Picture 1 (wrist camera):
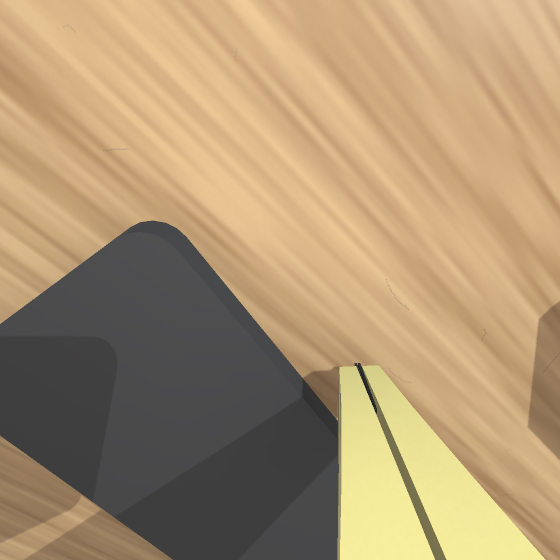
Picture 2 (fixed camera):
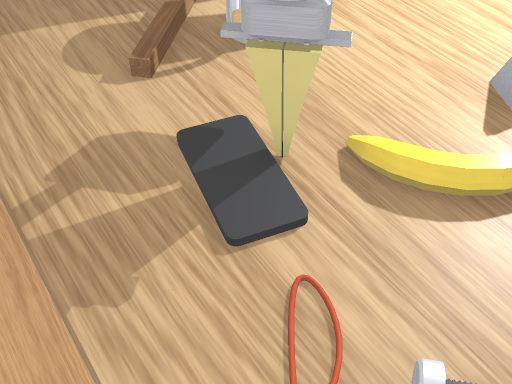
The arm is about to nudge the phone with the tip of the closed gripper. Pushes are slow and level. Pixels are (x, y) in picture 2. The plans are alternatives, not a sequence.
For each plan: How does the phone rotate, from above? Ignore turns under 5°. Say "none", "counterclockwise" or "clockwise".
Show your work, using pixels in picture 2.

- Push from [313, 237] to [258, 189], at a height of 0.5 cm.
Center of mass: [238, 174]
Looking along the push, its line passes 0.2 cm right of the center of mass.
That leaves almost no lever to turn it.
Answer: none

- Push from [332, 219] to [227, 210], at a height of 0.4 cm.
Center of mass: [238, 174]
Looking along the push, its line passes 4.4 cm left of the center of mass.
Pushing on the left turns it clockwise.
Answer: clockwise
